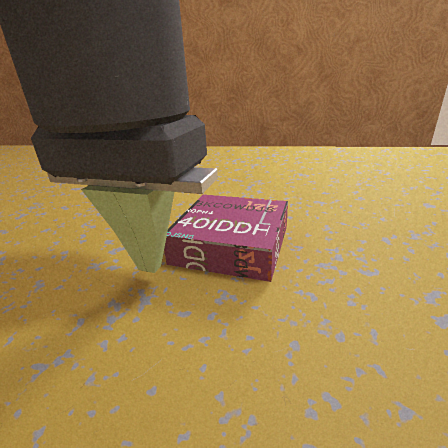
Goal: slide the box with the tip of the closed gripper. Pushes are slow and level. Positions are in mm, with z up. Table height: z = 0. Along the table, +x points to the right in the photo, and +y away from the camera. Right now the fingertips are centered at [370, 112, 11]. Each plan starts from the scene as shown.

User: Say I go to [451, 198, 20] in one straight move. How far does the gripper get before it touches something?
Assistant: About 18 mm

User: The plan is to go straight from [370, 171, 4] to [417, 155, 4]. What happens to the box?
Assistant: It slides along with almost no turn.

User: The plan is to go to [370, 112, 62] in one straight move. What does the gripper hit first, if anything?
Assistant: Nothing

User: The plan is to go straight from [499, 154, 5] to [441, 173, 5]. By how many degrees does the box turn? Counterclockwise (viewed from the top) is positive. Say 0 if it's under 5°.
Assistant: 23

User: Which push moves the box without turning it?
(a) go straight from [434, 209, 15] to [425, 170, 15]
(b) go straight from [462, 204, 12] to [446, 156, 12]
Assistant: (a)

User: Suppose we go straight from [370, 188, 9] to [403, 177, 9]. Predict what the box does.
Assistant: It slides, and turns clockwise by about 10° (seen from above).

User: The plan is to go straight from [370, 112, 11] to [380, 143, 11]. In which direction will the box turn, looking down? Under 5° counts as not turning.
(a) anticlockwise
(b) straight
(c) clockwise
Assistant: c

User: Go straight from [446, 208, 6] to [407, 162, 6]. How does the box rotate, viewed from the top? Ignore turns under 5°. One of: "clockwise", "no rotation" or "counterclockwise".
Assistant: counterclockwise

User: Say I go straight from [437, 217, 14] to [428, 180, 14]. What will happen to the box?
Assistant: It slides along with almost no turn.

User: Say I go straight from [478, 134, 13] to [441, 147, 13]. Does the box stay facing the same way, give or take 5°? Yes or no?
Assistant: Yes

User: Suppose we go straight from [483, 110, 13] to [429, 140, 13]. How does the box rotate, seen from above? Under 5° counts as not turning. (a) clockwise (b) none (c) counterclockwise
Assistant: a

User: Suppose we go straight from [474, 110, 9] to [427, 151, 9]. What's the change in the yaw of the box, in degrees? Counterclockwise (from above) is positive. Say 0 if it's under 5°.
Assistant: 0

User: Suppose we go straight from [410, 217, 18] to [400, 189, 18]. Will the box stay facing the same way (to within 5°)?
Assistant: No

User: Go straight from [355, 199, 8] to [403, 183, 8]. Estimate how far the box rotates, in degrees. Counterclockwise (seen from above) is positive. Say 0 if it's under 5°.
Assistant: -11
